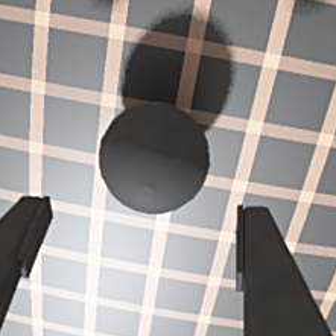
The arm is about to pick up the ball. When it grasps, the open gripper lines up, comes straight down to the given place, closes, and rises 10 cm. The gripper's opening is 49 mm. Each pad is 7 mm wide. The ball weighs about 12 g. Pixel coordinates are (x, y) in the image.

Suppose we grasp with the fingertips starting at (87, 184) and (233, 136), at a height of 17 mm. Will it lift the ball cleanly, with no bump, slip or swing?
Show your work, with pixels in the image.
Way in: clear.
The fingers overlap it by 17 mm from their tips.
Width at the pads: 33 mm
Once gripped, the pads press on it head-on.
Weight: about 12 g
Center of mass: (154, 158), 1 mm horizontally from the middle of where it's gripped
The pads can hold that.
Answer: Yes.
